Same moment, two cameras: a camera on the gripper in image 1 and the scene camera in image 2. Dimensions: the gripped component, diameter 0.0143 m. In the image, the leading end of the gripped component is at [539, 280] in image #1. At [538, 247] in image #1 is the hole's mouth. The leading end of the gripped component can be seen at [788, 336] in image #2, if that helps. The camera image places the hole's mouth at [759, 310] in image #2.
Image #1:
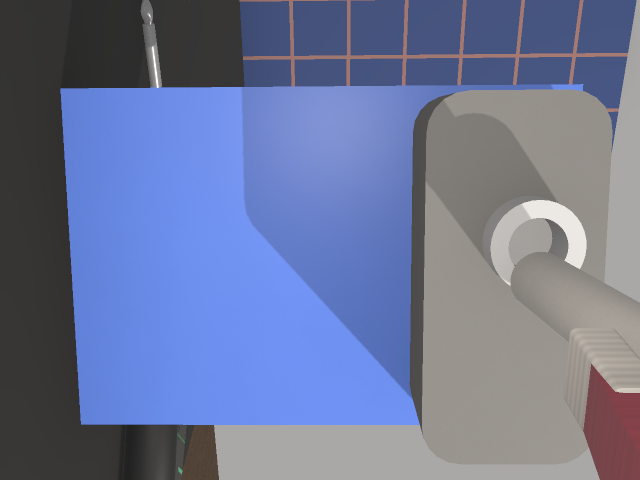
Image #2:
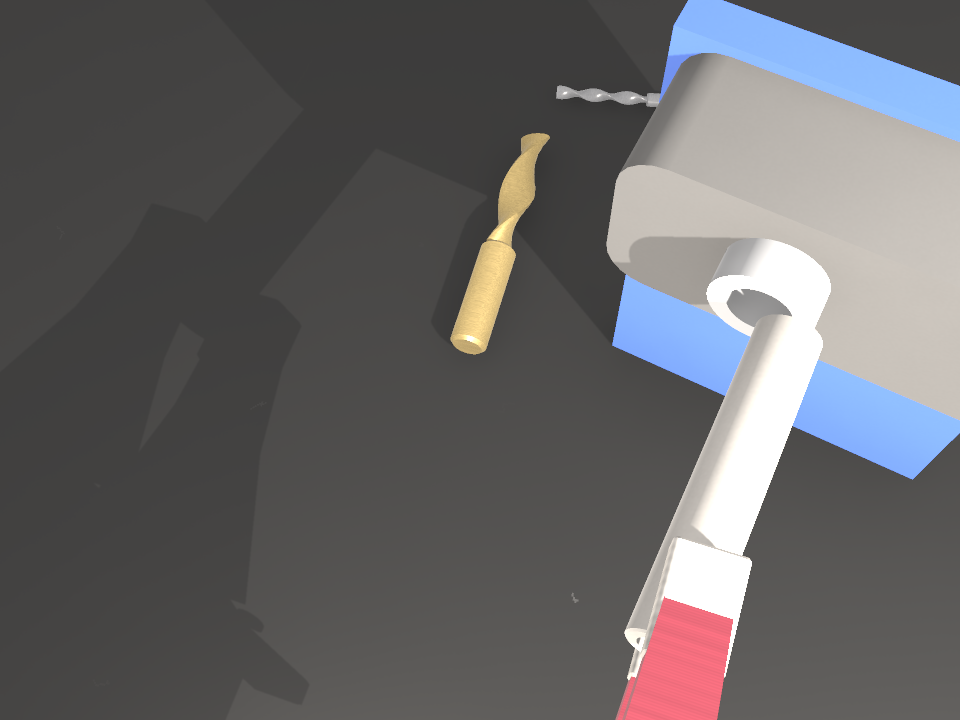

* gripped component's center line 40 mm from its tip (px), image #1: [611, 330]
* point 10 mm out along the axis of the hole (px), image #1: [550, 254]
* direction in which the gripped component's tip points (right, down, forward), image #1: [-0.05, -0.18, 0.98]
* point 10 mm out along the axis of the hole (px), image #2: [741, 348]
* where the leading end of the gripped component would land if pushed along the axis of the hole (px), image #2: [793, 325]
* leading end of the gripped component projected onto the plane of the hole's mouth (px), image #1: [536, 277]

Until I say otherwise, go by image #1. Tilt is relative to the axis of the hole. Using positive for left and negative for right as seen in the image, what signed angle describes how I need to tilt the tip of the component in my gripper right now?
-4.3°

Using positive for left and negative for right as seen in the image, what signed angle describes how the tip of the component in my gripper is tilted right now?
4.3°

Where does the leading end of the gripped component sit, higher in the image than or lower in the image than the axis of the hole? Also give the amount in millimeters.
lower, 7.7 mm

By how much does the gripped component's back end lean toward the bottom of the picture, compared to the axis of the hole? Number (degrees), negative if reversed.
1.6

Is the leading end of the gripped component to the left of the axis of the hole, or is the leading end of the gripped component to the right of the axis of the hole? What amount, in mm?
left, 0.2 mm
